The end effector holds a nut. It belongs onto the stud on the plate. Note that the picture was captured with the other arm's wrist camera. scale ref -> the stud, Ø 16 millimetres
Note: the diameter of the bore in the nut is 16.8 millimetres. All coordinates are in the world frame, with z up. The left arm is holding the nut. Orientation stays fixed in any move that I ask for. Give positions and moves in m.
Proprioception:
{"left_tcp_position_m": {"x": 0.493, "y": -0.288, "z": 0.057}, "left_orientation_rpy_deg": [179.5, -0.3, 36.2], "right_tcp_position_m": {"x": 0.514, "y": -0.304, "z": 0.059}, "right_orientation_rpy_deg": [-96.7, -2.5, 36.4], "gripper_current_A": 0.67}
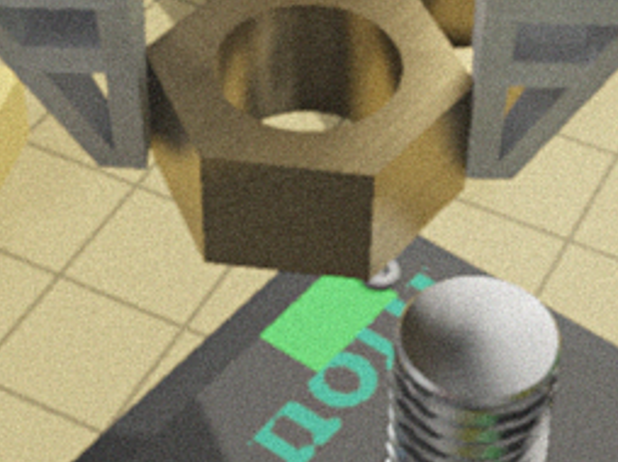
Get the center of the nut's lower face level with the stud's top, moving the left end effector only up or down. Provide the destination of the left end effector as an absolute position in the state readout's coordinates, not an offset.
{"x": 0.493, "y": -0.288, "z": 0.049}
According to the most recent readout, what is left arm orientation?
[179.5, -0.3, 36.2]
